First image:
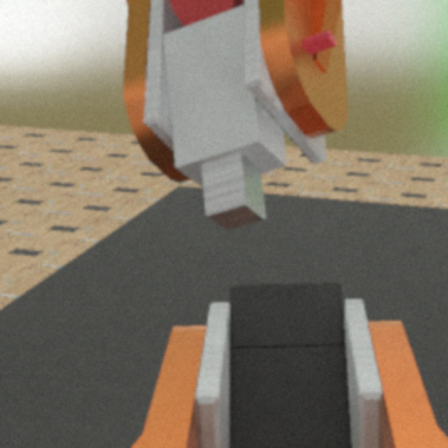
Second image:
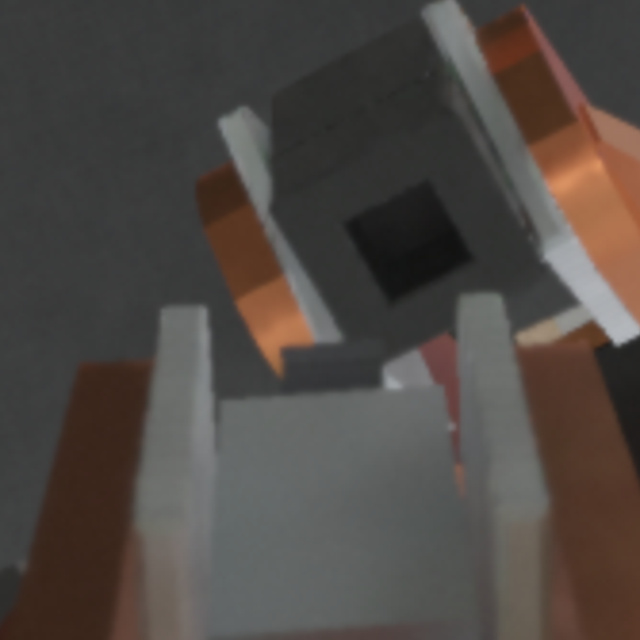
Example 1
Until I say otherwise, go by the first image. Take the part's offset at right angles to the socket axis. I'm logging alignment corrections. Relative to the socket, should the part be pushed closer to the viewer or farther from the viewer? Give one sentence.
It should be pushed farther from the viewer.

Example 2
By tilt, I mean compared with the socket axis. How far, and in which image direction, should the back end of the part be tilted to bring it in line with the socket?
5° to the right

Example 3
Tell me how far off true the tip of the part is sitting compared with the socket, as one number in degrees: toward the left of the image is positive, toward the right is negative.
-5°

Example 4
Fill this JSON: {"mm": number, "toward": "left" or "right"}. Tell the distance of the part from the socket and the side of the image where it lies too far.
{"mm": 6.0, "toward": "left"}

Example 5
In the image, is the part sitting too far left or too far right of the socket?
Left

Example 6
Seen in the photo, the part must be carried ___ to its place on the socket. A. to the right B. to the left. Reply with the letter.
A

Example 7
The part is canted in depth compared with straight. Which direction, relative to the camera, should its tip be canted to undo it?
Toward the camera
